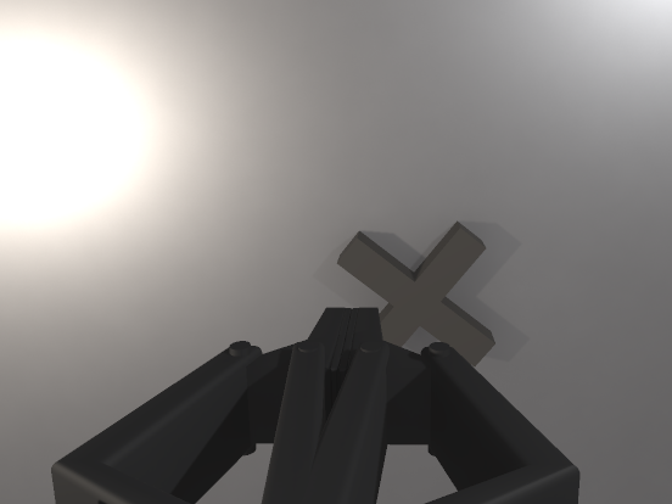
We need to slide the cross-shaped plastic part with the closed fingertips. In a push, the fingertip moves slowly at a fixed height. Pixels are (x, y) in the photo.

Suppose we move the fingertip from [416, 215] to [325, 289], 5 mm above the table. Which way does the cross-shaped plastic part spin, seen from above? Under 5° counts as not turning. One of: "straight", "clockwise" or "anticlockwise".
anticlockwise
